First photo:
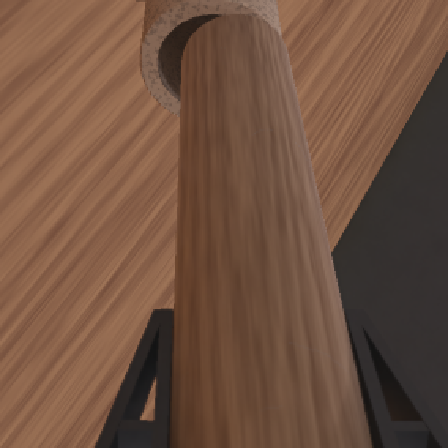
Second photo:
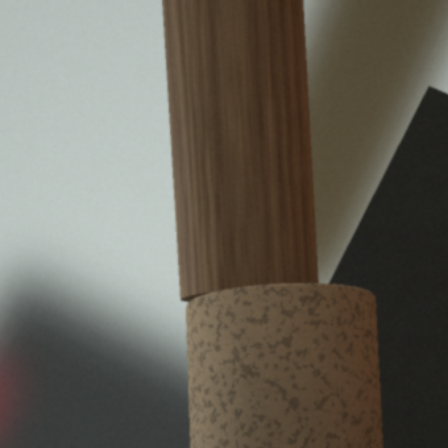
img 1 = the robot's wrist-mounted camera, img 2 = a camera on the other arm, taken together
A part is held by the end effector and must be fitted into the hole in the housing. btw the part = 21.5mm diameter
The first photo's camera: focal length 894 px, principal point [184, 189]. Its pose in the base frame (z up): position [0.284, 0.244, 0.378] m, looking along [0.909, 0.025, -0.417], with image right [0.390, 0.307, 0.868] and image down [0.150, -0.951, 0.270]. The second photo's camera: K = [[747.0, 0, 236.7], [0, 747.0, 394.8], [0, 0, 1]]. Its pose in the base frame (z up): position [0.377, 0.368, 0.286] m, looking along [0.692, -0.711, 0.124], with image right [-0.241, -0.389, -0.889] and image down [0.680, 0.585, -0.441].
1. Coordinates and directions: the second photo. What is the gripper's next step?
Swing the part's back end 6° away from the camera, pivoting on its tip. Move the part 4.7 mm right. Then push it straight in.
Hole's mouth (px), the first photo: [211, 64]
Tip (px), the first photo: [235, 65]
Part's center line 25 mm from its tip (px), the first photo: [240, 124]
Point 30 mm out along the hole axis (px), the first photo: [213, 150]
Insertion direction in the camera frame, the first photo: [0.01, -0.62, 0.79]
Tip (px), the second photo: [249, 296]
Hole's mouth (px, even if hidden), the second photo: [279, 302]
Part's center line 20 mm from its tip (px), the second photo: [242, 165]
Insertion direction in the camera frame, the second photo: [0.04, 1.00, -0.06]
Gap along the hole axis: 1.2 mm
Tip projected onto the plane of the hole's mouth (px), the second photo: [249, 303]
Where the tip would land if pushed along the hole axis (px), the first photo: [235, 62]
